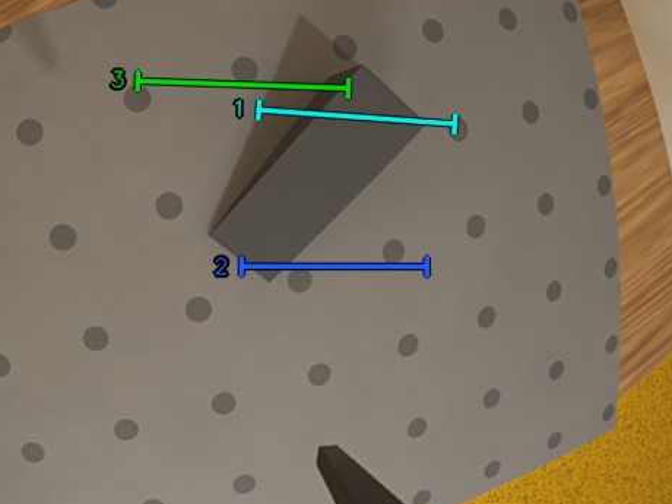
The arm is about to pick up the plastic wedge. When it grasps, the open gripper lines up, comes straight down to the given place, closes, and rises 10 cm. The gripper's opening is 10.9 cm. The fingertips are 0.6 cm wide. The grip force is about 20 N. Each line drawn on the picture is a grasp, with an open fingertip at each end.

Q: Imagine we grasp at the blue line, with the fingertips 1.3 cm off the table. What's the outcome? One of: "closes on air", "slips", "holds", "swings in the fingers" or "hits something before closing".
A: closes on air
